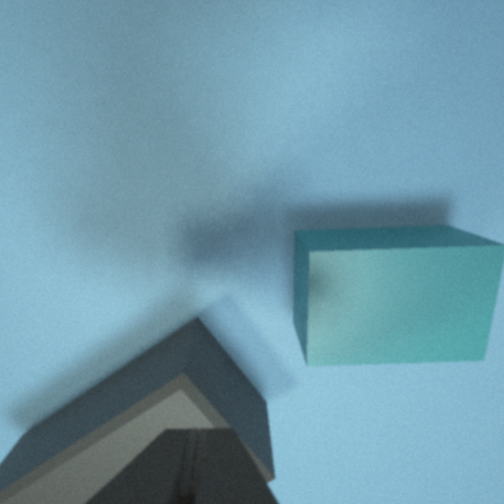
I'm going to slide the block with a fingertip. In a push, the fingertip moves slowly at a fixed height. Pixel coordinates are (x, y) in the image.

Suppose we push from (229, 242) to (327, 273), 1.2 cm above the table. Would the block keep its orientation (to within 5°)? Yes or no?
Yes
